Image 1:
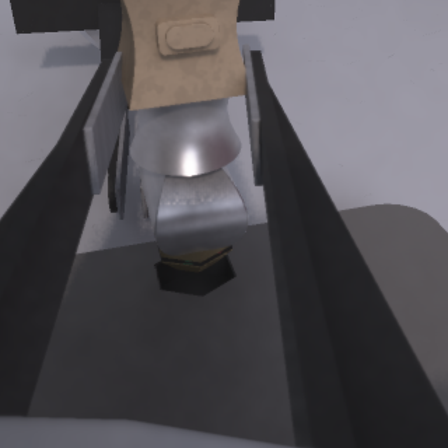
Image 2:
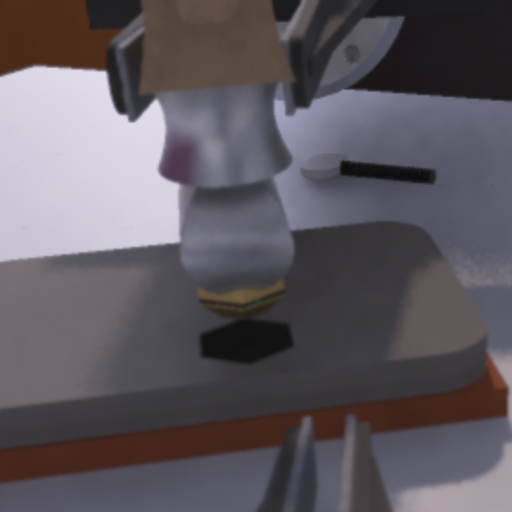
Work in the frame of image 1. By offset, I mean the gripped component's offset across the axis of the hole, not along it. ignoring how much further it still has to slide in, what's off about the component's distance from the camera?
it's too close

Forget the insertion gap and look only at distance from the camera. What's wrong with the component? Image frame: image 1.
Too close to the camera.

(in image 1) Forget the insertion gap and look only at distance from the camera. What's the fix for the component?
Move it away from the camera.
